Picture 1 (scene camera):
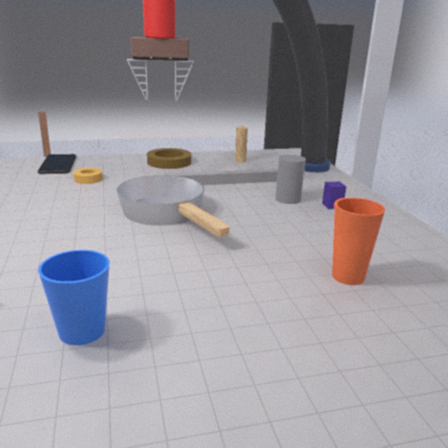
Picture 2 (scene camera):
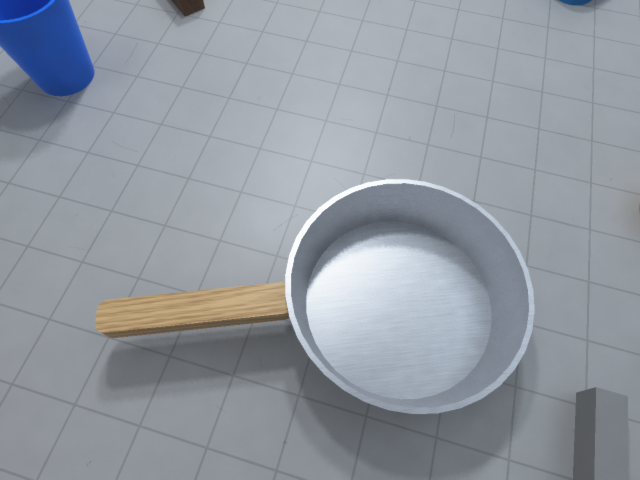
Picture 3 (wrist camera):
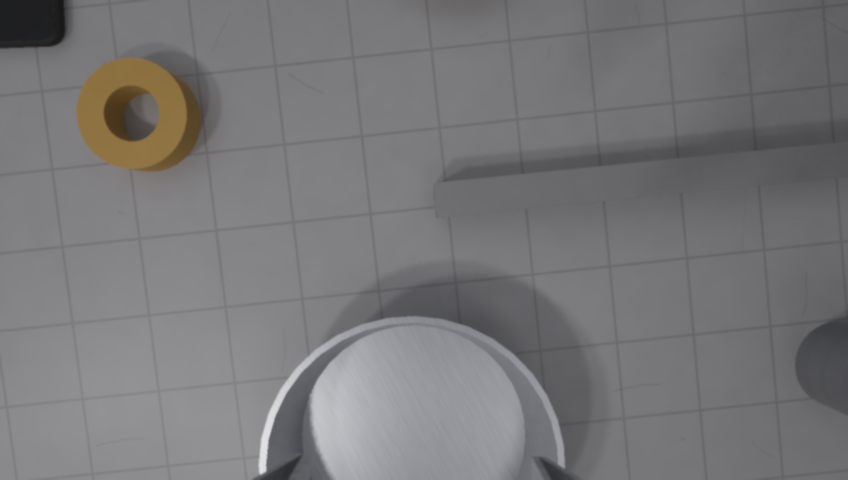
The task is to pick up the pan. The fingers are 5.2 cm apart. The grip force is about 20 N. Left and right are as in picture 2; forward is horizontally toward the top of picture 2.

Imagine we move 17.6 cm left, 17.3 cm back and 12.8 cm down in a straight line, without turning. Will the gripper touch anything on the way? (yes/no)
no
